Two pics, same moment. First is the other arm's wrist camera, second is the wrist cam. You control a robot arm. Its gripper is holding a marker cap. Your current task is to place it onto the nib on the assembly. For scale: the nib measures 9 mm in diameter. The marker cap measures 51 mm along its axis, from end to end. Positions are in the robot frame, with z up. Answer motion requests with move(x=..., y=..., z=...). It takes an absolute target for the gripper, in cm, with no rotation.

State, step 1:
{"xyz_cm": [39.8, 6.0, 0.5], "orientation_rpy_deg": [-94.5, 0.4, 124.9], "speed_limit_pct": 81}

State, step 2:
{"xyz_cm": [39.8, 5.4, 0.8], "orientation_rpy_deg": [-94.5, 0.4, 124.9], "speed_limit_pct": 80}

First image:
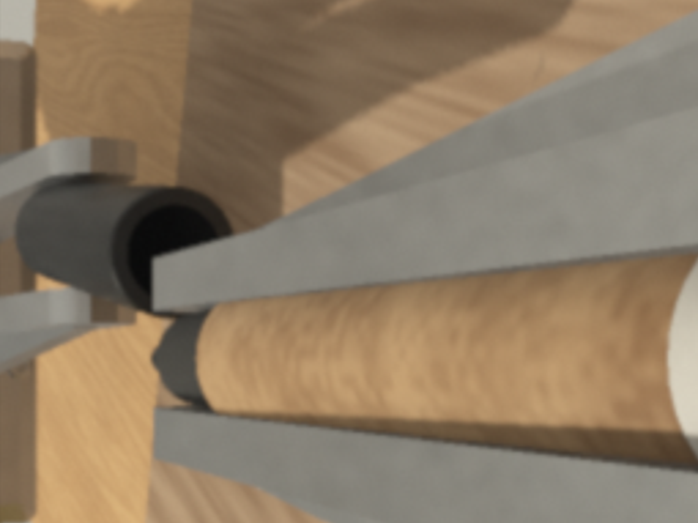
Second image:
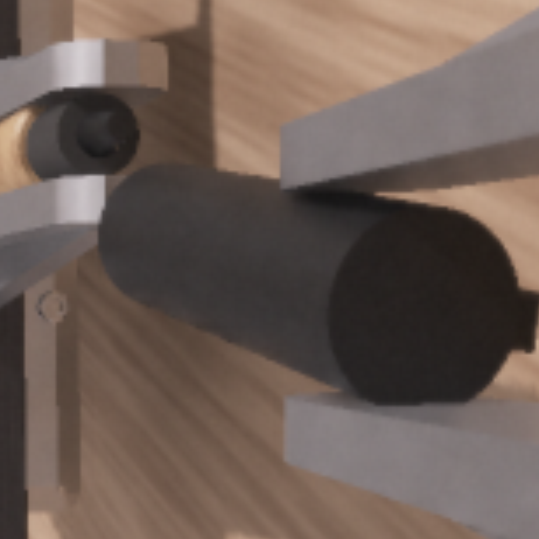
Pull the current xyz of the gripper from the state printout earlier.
[39.8, 5.4, 0.8]

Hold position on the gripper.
move(x=39.8, y=5.4, z=0.8)
